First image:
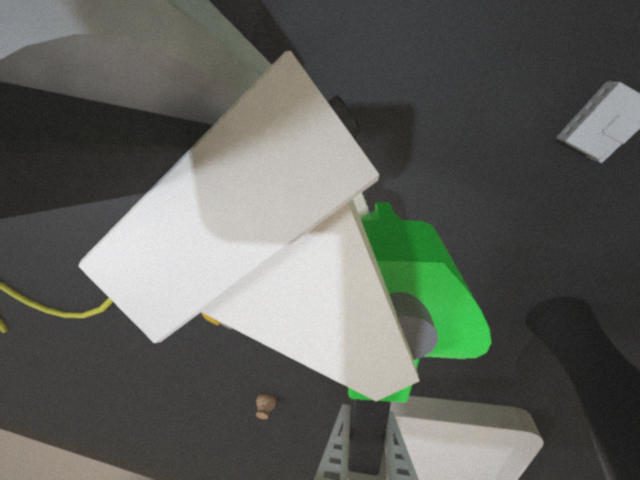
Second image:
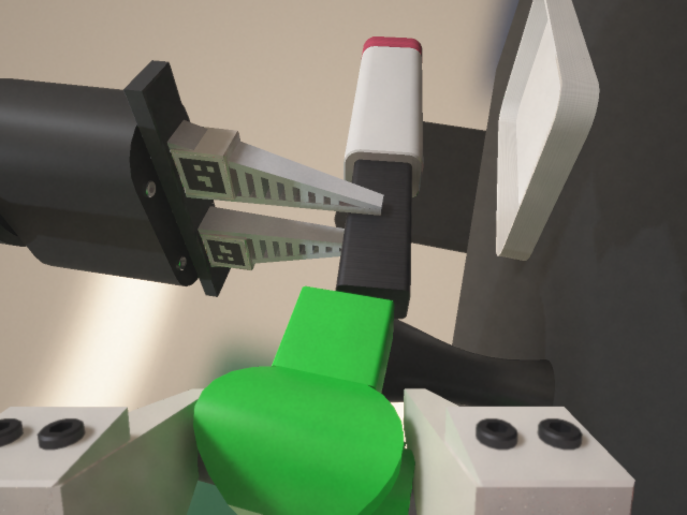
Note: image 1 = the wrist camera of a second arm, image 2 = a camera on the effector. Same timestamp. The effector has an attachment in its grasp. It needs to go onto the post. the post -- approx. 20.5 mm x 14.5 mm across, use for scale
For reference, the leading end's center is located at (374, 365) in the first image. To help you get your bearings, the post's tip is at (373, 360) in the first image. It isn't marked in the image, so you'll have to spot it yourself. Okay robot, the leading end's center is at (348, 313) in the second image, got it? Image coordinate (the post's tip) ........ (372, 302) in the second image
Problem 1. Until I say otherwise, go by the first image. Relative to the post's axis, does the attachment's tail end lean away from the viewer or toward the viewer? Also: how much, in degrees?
8° toward
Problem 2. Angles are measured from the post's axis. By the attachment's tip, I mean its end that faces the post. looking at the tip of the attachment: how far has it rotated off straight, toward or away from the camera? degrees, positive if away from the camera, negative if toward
+8°
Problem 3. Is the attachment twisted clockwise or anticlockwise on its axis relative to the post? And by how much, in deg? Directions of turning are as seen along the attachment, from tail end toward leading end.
3° anticlockwise
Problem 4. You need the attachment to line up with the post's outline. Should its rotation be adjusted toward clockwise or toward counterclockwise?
It should be adjusted toward clockwise.
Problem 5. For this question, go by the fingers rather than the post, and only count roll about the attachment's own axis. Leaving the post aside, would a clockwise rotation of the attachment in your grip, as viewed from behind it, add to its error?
No
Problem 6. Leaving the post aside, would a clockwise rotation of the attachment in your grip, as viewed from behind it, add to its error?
No
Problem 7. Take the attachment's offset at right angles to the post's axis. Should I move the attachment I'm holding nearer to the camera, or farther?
I should move it farther.
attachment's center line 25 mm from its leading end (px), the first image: (382, 316)
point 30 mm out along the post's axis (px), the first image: (380, 295)
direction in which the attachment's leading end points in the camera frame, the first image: [0.02, 0.85, 0.52]
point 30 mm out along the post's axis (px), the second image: (363, 406)
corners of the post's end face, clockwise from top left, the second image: (335, 284), (411, 290), (405, 320), (336, 313)
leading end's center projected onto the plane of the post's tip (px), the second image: (350, 301)
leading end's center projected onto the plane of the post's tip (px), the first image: (373, 373)
